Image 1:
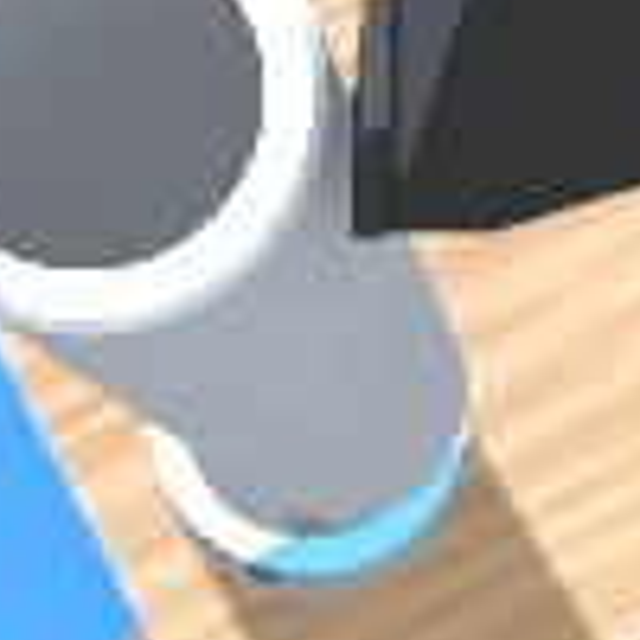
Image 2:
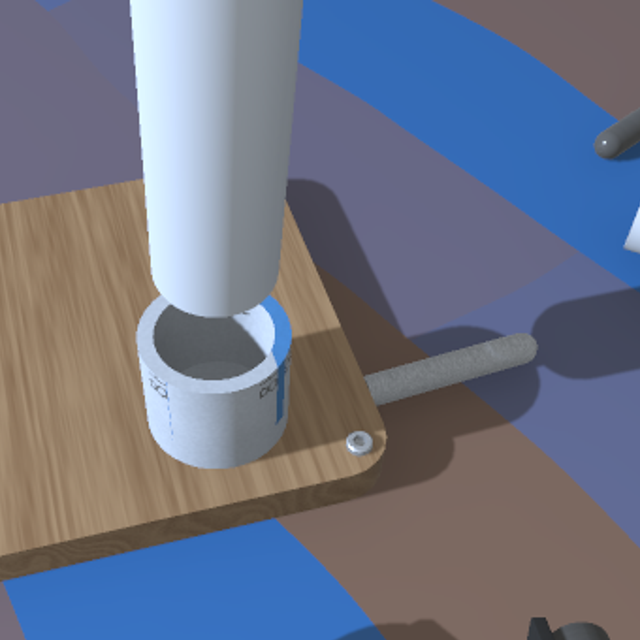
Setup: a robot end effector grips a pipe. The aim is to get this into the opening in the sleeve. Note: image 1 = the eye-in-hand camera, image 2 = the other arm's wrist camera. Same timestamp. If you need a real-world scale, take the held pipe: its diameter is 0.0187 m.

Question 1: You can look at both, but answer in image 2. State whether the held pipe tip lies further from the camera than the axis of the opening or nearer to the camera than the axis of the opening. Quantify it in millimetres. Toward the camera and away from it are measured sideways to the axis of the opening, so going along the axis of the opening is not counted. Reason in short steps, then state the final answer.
Leading end at (215, 267), opening at (214, 333)
Gap along the axis ≈ 11.7 mm
Pushed straight in, it lands at (217, 322)
Its miss has a component of 11.0 px further from the camera
Scale that way ≈ 4.76 px/mm
Offset = 11.0 / 4.76 = 2.3 mm
Answer: further, 2.3 mm
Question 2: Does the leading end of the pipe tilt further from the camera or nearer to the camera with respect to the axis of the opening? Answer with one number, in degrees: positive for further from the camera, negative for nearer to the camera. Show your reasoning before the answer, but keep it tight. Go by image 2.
If it were straight, the pipe would be seen about 46° from end-on
It's seen about 41° from end-on
Its top leans 46 - 41 = 5° nearer to the camera, so its leading end points further from the camera
Answer: 5
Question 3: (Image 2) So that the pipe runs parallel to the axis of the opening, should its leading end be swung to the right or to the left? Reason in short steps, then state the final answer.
Leading end at (215, 267)
30 mm back along its center line: (216, 99)
If it were straight, that would be at (207, 85)
The difference has a component of 8.2 px to the right
At about 8.29 px/mm, that's 8.2 / 8.29 = 1.0 mm
Its top leans asin(1.0 / 30) = 2° that way, so its leading end points to the left
Answer: right
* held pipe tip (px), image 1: (339, 392)
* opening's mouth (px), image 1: (307, 415)
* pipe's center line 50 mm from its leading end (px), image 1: (279, 320)
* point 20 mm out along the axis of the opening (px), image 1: (306, 376)
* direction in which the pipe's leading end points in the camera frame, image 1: [0.09, 0.15, 0.98]
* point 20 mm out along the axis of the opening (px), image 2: (209, 234)
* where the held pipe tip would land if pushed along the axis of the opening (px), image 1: (338, 414)
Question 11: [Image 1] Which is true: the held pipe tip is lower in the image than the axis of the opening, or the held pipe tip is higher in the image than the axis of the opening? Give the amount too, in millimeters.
0.0 mm
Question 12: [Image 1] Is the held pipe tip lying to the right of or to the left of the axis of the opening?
right
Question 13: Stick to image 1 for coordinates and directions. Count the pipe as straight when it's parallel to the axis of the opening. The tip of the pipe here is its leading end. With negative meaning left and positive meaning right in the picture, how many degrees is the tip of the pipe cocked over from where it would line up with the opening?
4°
